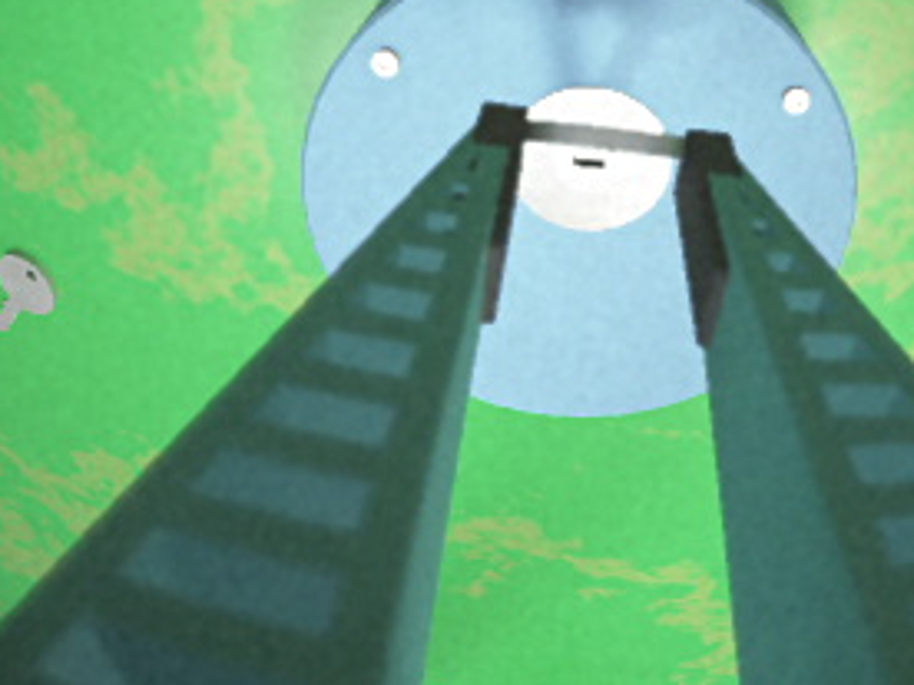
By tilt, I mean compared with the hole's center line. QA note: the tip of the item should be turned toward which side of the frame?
Right
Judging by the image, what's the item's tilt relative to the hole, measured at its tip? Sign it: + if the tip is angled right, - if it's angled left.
-4°
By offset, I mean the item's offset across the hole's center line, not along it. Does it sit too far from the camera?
No.
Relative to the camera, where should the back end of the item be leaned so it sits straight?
Away from the camera
